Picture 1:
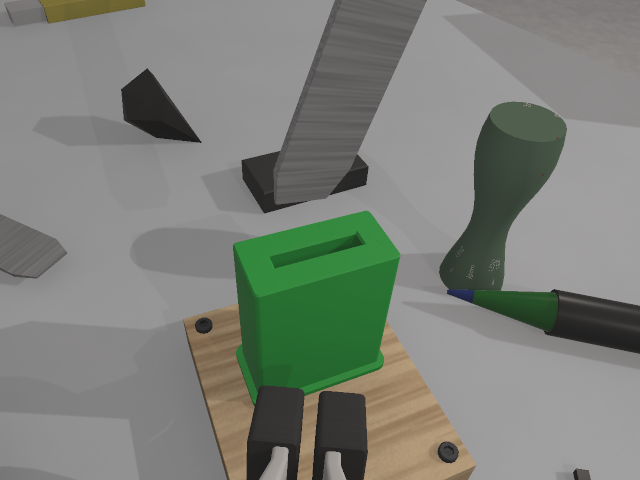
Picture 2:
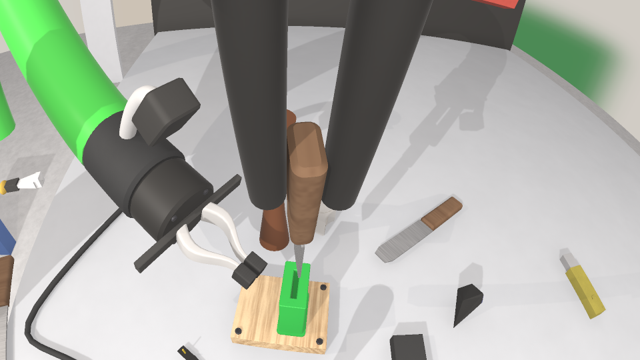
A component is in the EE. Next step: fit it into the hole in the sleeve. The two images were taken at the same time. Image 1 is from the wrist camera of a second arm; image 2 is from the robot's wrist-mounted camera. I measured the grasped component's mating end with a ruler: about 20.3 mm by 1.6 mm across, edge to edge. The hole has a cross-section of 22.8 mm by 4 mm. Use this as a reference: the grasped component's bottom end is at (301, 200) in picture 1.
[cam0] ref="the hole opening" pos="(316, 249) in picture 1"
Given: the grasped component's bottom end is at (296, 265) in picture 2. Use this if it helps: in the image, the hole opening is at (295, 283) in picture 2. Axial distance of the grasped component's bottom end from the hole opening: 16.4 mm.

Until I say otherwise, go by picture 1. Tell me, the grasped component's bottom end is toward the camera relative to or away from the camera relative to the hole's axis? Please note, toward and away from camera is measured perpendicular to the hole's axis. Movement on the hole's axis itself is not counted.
Toward

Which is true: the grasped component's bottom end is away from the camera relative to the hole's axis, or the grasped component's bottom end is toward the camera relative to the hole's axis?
Toward

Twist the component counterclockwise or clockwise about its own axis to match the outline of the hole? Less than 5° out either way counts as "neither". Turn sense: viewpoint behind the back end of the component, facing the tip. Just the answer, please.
Clockwise

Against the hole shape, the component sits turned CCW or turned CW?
CCW

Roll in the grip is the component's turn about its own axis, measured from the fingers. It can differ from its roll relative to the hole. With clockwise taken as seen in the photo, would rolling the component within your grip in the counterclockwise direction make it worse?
Yes

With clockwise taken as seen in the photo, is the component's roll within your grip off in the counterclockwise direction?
Yes

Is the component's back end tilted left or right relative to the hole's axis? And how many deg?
Right, 18°

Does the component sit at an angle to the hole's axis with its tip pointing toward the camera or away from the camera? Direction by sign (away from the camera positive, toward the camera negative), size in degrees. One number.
-9

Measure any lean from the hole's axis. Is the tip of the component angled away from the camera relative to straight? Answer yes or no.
no

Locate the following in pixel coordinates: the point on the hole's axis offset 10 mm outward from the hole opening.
(318, 217)

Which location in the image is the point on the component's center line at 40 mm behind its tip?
(377, 15)

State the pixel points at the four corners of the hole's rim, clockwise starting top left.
(269, 255), (356, 232), (363, 243), (274, 266)

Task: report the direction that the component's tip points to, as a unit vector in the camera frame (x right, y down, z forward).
[-0.35, 0.77, 0.54]

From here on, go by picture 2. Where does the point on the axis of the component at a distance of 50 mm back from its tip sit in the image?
(298, 241)

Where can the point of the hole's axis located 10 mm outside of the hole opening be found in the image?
(295, 276)

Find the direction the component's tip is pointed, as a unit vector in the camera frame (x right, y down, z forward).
[-0.08, 0.48, 0.87]

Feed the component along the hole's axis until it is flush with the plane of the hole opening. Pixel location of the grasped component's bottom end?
(295, 278)

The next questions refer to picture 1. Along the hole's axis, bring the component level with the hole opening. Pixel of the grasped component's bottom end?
(299, 253)
